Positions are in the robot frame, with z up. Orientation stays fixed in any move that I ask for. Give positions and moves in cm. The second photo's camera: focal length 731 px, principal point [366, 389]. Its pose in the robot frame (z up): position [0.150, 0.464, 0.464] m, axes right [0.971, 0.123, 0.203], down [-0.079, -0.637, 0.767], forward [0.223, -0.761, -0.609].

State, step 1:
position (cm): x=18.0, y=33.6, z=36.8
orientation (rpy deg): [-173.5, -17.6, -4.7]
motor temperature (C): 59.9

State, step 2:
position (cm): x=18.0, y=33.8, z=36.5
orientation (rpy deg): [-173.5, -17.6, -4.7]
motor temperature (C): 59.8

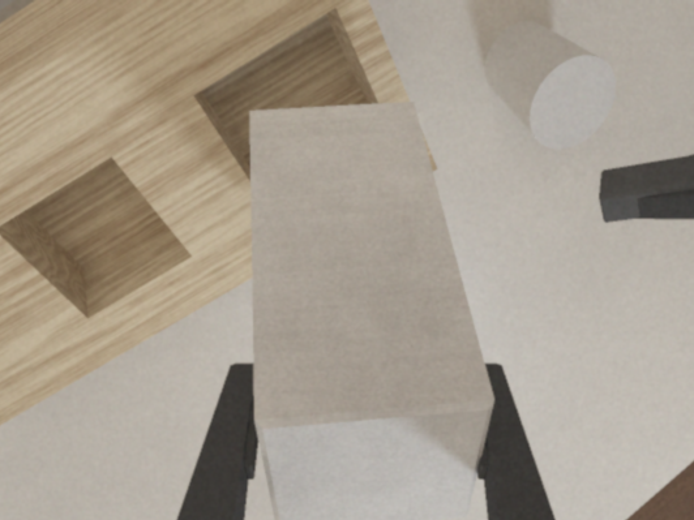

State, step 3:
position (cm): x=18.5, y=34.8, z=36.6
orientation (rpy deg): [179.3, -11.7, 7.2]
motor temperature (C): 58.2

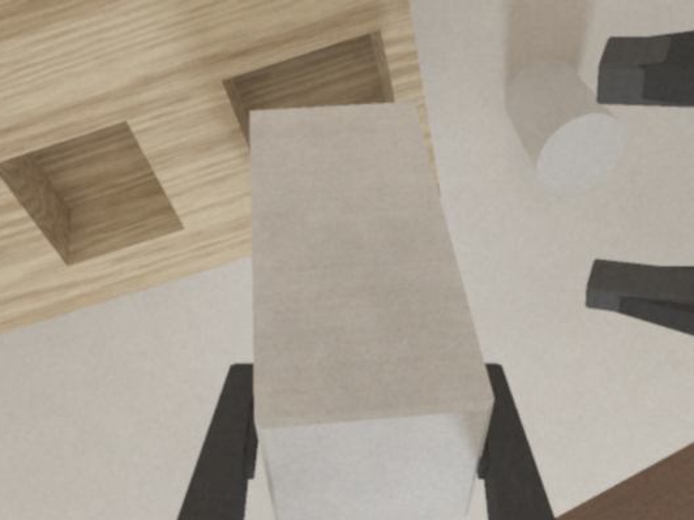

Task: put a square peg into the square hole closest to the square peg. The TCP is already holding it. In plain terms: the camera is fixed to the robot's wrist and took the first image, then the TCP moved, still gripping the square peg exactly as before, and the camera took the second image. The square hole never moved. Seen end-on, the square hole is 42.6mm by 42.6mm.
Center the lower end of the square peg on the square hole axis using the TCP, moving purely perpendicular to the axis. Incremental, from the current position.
x=-0.1, y=0.5, z=0.0
